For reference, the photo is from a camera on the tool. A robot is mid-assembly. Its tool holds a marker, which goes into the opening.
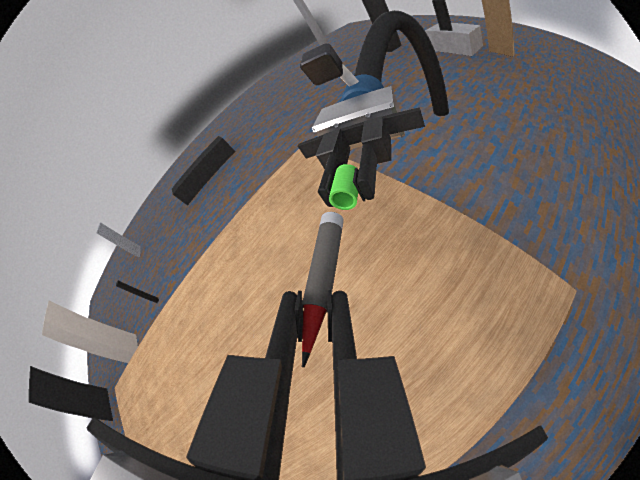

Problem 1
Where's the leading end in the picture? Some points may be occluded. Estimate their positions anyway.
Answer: [332, 218]
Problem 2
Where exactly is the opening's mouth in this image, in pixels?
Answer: [342, 200]
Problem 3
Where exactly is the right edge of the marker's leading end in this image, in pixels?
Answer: [342, 219]
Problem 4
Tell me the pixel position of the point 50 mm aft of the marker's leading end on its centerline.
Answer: [318, 291]
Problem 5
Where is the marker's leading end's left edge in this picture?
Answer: [323, 216]
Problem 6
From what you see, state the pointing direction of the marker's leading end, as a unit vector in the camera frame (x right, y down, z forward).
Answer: [0.18, -0.82, 0.55]
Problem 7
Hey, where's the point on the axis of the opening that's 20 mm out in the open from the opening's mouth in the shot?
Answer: [338, 223]
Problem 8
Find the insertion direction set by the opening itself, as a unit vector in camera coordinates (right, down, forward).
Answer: [0.21, -0.81, 0.54]
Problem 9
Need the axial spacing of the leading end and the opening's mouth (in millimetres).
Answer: 19.0 mm
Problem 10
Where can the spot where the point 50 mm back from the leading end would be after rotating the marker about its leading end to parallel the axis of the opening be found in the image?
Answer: [315, 291]
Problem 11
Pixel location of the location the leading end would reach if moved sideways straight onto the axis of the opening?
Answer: [338, 221]
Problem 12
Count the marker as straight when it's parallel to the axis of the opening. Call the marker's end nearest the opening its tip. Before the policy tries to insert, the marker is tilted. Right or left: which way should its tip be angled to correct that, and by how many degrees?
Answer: Right, 2 degrees
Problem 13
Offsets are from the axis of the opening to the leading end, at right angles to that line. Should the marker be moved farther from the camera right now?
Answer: Yes
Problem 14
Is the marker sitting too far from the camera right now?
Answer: No
